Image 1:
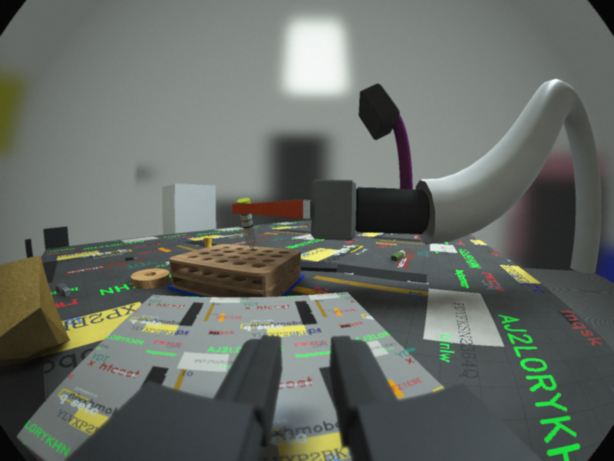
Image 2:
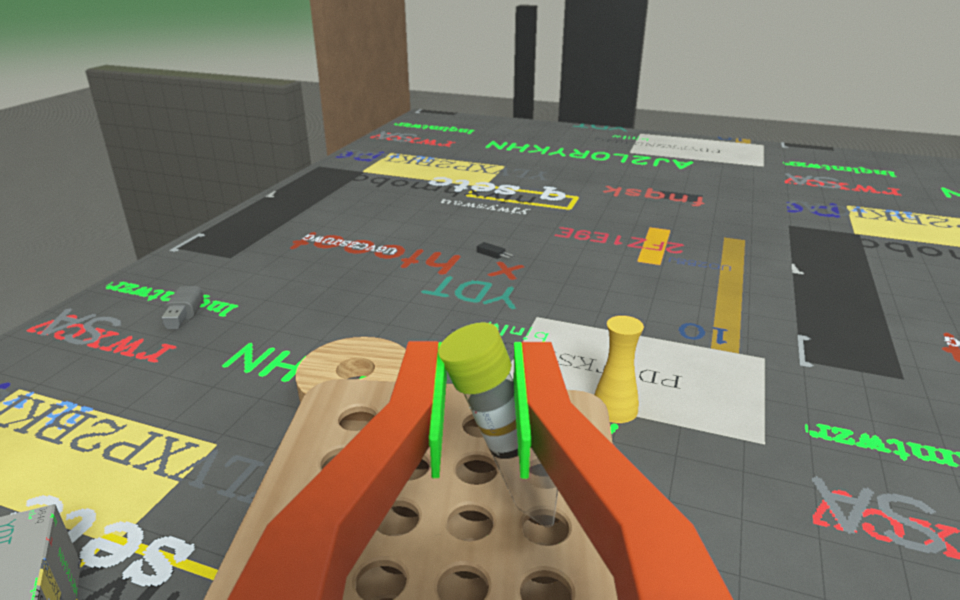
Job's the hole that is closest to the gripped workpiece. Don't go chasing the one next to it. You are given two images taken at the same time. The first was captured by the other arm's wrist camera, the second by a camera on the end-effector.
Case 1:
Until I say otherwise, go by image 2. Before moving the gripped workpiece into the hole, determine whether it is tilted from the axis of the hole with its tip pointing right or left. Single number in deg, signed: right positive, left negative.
20
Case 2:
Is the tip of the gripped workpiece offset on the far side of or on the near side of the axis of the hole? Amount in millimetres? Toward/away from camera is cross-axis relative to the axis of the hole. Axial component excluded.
Far side, 0.1 mm
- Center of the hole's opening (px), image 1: (252, 249)
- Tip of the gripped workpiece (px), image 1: (252, 249)
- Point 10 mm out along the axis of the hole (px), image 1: (252, 241)
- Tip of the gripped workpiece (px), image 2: (548, 523)
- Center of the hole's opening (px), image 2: (545, 525)
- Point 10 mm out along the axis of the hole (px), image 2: (547, 499)
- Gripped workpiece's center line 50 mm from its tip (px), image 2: (488, 388)
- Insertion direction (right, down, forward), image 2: [0.00, 0.87, 0.49]
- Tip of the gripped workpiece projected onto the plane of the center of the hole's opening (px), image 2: (548, 524)
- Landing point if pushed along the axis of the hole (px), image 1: (252, 249)
